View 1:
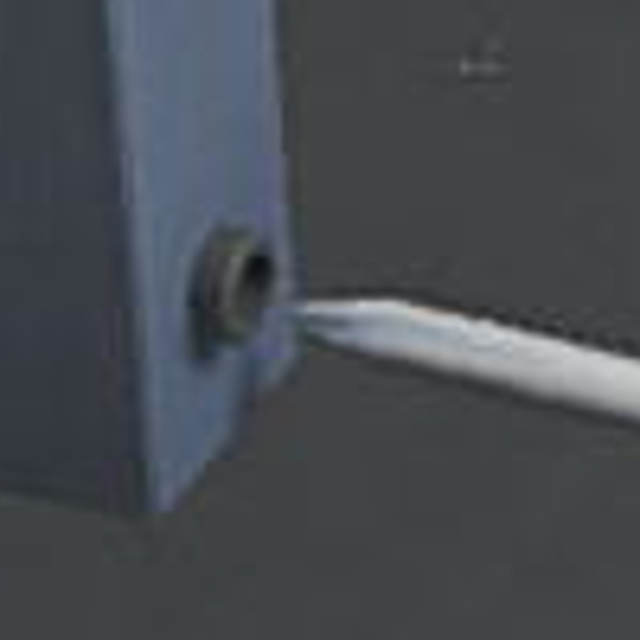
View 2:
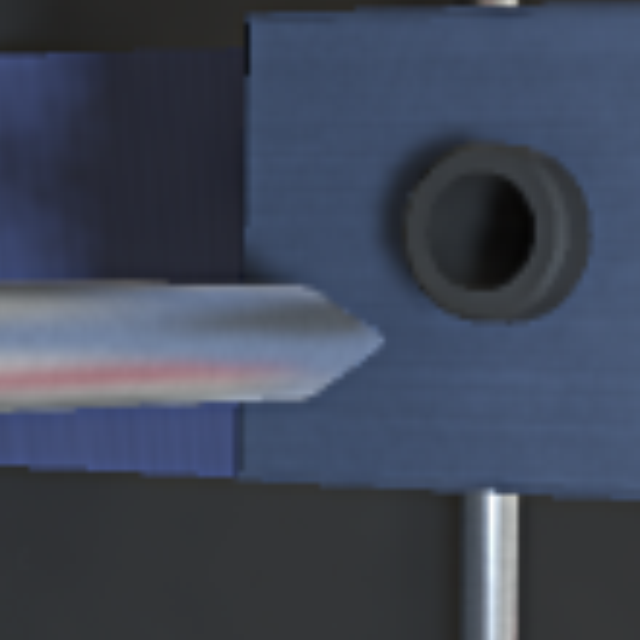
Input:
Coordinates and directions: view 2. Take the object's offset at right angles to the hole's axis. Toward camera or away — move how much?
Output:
5.3 mm toward the camera.

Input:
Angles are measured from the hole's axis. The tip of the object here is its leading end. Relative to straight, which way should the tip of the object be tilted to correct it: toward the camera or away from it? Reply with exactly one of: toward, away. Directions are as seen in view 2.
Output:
away

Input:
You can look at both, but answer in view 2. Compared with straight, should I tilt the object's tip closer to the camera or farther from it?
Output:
Farther from the camera.

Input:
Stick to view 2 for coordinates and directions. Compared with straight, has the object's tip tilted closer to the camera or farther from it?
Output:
Closer to the camera.

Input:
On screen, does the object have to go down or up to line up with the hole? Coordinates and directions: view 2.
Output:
Up
